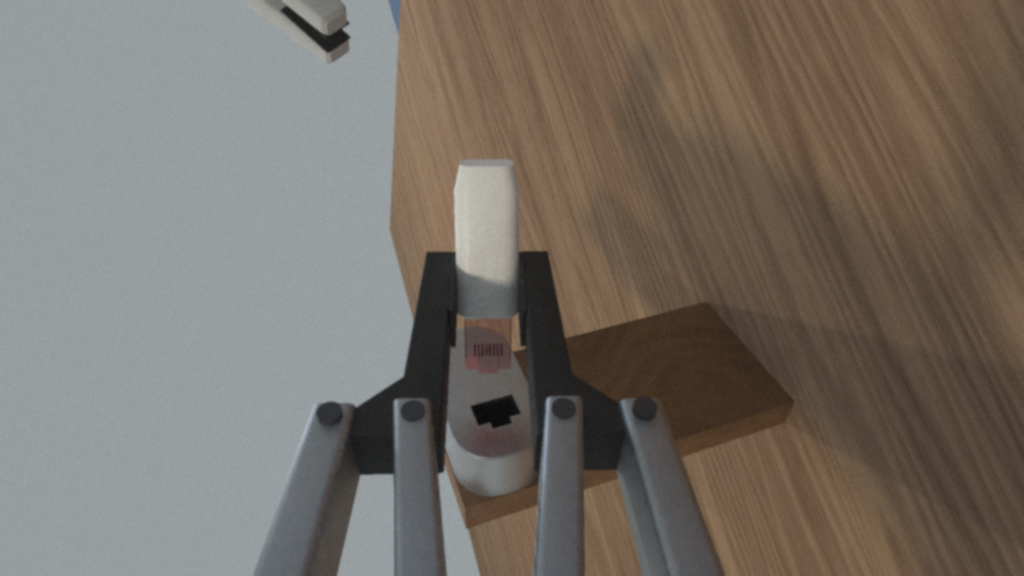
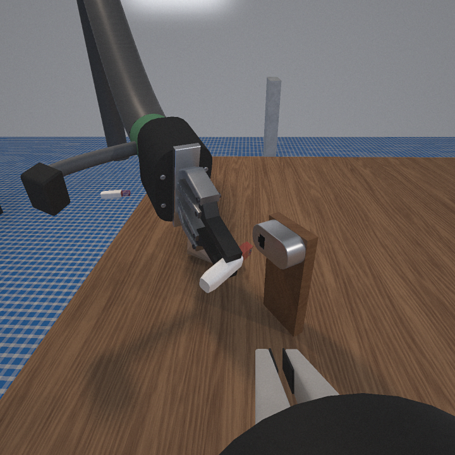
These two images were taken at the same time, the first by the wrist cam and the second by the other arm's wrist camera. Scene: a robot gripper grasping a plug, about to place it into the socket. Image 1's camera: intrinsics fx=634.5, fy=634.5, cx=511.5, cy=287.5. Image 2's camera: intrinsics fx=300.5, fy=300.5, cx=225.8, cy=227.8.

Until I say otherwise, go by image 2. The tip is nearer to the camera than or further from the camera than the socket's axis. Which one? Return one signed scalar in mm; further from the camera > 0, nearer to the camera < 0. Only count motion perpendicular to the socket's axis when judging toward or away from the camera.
-3

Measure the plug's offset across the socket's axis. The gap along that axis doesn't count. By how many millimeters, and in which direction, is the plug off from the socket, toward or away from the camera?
3 mm toward the camera

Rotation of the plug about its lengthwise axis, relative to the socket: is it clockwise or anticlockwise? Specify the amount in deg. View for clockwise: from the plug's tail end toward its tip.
clockwise, 18°

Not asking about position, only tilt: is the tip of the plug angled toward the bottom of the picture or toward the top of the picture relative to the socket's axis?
up

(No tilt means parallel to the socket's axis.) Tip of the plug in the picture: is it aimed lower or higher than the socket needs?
higher

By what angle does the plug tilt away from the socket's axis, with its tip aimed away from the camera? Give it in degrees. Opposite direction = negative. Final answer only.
+11

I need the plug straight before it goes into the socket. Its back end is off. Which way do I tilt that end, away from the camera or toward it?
Away from the camera.

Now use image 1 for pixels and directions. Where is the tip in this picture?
[488, 363]

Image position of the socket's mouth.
[495, 409]

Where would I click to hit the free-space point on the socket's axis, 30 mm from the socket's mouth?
[495, 331]

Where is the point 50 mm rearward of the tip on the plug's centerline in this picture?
[486, 170]

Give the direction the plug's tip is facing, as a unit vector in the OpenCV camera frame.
[-0.01, 0.93, 0.35]

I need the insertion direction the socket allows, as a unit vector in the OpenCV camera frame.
[-0.01, 0.75, 0.66]

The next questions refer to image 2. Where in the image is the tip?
[248, 248]

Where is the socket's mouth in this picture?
[262, 241]

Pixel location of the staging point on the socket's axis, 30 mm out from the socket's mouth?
[231, 252]

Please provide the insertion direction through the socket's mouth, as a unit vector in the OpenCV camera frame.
[0.87, -0.26, 0.41]

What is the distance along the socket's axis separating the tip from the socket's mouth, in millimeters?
15 mm

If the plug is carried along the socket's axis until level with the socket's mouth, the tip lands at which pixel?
[264, 242]

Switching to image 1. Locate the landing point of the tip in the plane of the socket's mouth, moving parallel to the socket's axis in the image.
[488, 401]
